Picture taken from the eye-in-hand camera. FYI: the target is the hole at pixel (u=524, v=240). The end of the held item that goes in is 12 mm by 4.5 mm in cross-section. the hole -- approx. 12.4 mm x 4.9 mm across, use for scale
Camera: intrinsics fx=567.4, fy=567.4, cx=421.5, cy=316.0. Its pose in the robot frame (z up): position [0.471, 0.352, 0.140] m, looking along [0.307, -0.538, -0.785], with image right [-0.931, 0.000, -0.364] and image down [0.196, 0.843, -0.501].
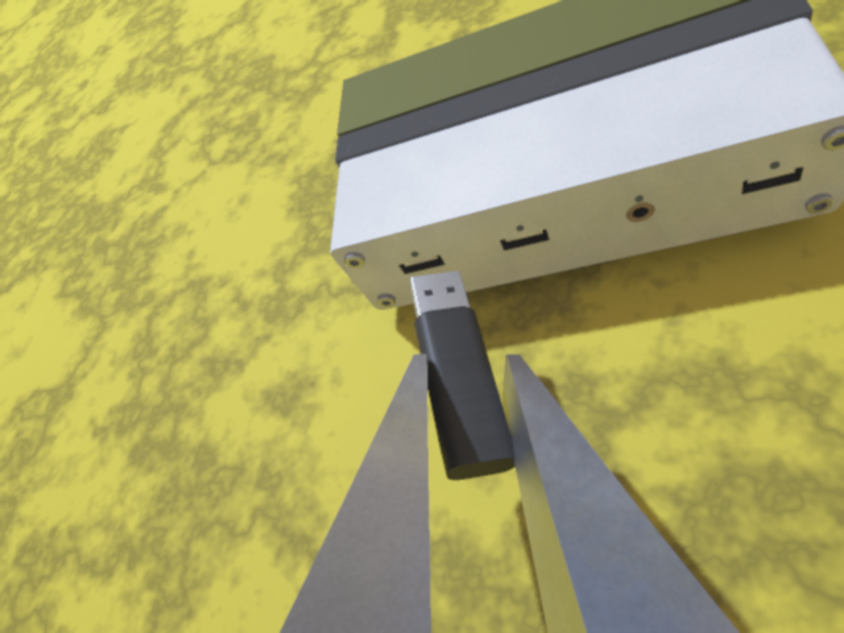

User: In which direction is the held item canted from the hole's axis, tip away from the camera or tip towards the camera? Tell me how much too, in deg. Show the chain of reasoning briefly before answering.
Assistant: If it were straight, the held item would be seen about 54° from end-on
It's seen about 50° from end-on
Its tail end leans 54 - 50 = 4° towards the camera, so its tip points away from the camera
So: away, 4°
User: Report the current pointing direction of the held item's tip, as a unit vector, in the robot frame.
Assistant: [0.19, -0.98, -0.01]
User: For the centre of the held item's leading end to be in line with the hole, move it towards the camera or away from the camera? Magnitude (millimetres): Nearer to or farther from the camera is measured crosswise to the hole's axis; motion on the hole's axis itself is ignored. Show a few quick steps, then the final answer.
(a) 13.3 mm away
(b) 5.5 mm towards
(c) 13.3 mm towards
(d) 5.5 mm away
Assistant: Tip at [434, 279], hole at [524, 240]
Gap along the axis ≈ 14.4 mm
Pushed straight in, it lands at [434, 234]
Its miss has a component of 13.7 px towards the camera
Scale that way ≈ 2.51 px/mm
Offset = 13.7 / 2.51 = 5.5 mm
So: d
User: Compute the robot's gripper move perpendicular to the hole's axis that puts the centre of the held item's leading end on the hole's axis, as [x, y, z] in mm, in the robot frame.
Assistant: [-21.1, 0.0, -10.8]
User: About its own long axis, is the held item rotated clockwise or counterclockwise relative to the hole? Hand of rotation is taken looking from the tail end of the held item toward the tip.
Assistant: clockwise
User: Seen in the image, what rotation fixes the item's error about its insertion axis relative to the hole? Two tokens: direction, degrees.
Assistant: anticlockwise 21
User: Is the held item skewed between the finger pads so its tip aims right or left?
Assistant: left
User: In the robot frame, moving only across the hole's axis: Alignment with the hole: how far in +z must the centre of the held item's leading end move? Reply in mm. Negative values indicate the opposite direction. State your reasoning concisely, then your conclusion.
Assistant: Move right ≈ 23.1 mm, along [-0.97, 0.00, -0.24]
Move away from the camera ≈ 5.4 mm, along [0.24, 0.00, -0.97]
z: 23.1 × -0.24 + 5.4 × -0.97 = -10.8 mm
So: -10.8
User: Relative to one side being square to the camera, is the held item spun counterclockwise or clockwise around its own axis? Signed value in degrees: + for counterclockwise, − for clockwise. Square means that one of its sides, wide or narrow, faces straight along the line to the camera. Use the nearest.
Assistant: -10
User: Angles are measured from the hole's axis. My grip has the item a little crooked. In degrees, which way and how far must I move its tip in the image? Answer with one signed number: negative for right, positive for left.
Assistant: -10°
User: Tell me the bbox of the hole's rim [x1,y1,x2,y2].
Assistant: [499, 228, 550, 251]
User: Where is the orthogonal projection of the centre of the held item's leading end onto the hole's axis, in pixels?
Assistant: [530, 285]
